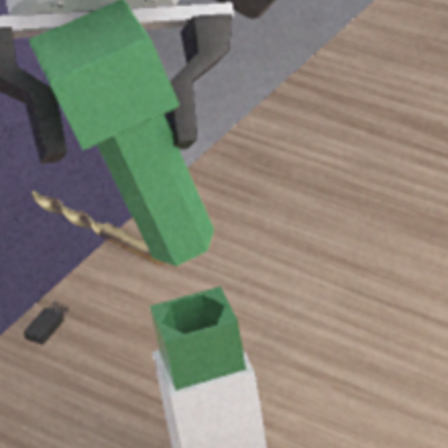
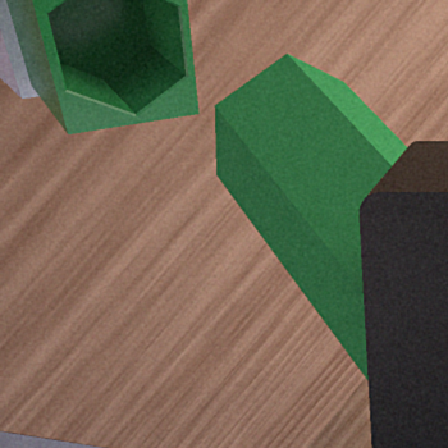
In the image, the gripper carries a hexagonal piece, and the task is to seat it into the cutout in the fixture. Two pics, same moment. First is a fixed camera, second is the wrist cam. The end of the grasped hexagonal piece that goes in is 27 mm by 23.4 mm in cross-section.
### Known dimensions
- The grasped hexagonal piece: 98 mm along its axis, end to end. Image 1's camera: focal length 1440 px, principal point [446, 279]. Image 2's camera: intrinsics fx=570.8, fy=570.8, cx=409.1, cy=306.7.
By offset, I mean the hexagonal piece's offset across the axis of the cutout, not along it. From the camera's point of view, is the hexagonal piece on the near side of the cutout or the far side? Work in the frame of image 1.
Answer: The near side.
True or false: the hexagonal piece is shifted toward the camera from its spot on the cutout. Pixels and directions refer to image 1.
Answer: True
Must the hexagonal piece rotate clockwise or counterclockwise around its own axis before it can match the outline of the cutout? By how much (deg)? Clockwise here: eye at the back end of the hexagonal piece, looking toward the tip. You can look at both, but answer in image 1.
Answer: 2 degrees clockwise
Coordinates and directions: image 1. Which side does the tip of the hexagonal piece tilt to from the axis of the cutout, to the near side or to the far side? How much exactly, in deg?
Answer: 2 degrees to the far side
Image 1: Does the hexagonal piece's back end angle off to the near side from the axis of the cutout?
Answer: Yes
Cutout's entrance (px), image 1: [193, 313]
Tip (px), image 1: [183, 244]
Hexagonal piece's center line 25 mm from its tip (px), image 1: [161, 195]
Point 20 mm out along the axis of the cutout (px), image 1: [186, 275]
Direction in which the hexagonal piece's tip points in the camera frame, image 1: [0.23, 0.73, 0.64]
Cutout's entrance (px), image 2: [124, 48]
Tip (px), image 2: [280, 128]
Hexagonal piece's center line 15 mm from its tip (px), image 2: [328, 183]
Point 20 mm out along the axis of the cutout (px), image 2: [164, 85]
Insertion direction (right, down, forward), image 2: [-0.63, -0.58, 0.52]
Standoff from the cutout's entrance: 43 mm
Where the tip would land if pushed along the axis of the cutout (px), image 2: [177, 44]
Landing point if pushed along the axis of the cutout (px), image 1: [199, 327]
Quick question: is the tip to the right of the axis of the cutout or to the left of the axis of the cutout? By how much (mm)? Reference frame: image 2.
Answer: 10 mm right
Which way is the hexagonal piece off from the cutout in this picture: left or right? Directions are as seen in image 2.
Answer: right
